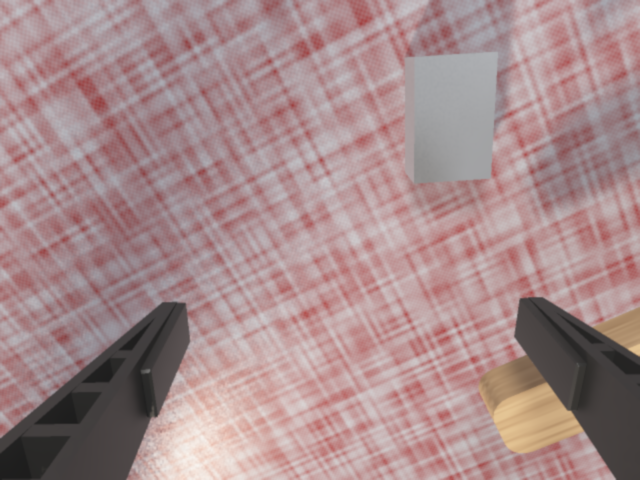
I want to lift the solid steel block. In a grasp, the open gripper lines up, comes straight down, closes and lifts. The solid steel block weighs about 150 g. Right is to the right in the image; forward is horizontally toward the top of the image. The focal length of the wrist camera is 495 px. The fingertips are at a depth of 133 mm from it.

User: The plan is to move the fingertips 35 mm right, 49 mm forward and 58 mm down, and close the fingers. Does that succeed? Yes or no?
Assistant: Yes

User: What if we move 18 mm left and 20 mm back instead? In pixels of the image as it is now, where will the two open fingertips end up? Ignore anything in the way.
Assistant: [132, 385] and [444, 380]

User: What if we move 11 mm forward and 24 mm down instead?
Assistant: [204, 249] and [490, 245]
